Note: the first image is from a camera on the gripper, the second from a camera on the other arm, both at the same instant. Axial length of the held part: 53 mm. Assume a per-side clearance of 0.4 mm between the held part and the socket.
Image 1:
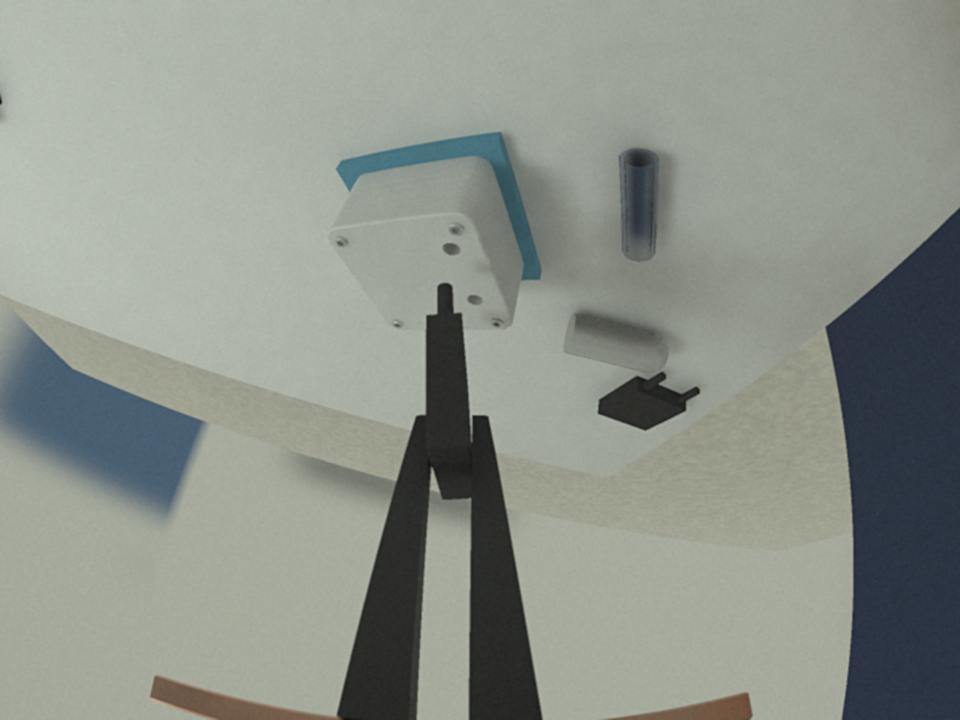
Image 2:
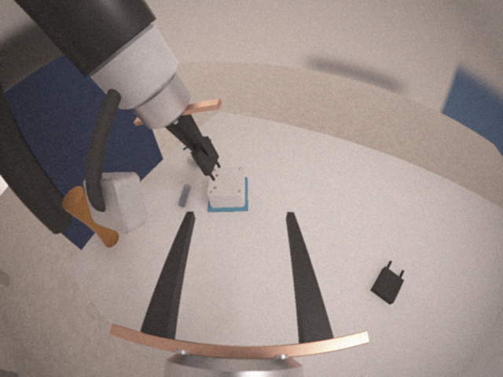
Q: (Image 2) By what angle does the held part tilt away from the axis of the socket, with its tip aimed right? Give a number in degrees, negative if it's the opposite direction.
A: +15
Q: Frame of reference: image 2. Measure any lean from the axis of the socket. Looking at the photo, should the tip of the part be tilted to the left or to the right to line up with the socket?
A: To the left.
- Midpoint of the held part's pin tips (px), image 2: [216, 173]
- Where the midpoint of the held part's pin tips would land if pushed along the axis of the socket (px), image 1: [457, 283]
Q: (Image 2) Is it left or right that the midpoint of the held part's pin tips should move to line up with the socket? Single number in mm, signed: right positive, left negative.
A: -4.2
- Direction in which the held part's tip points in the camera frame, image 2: [0.30, 0.62, 0.72]
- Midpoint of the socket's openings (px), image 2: [215, 181]
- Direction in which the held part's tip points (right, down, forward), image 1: [-0.06, -0.82, 0.58]
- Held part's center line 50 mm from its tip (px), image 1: [453, 465]
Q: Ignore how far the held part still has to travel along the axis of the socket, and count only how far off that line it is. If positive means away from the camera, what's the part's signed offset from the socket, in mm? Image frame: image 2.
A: +2.2 mm
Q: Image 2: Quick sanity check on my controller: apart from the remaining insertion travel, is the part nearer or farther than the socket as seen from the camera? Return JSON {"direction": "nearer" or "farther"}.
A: {"direction": "farther"}
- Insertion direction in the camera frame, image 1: [0.19, -0.85, 0.49]
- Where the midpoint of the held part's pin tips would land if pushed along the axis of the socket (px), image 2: [218, 179]
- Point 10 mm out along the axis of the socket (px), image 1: [457, 301]
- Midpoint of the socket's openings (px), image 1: [464, 276]
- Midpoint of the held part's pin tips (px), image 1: [448, 314]
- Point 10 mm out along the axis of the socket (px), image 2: [214, 176]
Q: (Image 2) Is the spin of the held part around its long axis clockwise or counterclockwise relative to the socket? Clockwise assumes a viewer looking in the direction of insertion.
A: Clockwise
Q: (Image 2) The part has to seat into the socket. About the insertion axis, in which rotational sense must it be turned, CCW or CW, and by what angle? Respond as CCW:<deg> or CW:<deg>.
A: CCW:15
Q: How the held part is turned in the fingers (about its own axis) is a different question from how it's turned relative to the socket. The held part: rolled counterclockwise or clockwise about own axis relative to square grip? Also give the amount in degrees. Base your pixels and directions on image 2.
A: Counterclockwise, 1°
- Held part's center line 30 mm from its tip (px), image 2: [207, 158]
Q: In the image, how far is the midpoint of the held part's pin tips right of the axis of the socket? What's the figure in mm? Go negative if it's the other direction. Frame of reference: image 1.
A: -1.6
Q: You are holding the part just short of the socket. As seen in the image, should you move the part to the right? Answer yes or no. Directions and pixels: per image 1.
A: Yes
